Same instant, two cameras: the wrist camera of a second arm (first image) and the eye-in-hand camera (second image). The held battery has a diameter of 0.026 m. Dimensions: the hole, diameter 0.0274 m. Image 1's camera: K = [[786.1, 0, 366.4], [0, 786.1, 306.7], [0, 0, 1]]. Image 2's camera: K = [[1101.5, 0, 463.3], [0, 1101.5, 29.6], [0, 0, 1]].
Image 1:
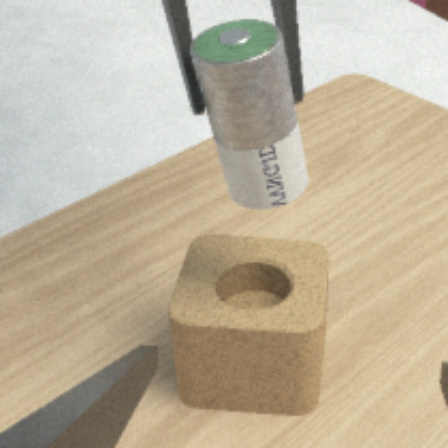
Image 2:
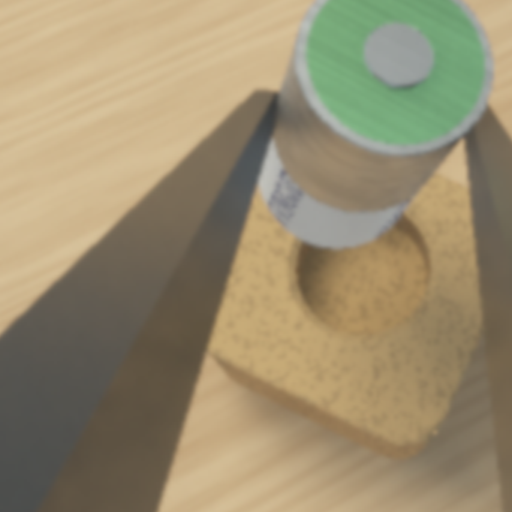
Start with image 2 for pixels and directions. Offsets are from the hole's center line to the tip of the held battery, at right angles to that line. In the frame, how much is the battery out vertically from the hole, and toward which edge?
5.6 mm, toward the top edge
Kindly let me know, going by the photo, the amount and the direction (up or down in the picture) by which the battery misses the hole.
Up, 5.6 mm
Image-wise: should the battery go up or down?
Down
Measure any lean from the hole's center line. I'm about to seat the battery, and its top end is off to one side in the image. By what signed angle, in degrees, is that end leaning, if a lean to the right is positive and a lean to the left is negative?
10°
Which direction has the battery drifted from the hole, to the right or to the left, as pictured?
It has drifted to the left.
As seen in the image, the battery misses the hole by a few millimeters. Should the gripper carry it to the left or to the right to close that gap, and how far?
To the right, 4.8 mm
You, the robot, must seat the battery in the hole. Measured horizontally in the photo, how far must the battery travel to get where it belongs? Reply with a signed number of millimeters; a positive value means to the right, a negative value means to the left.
+4.8 mm
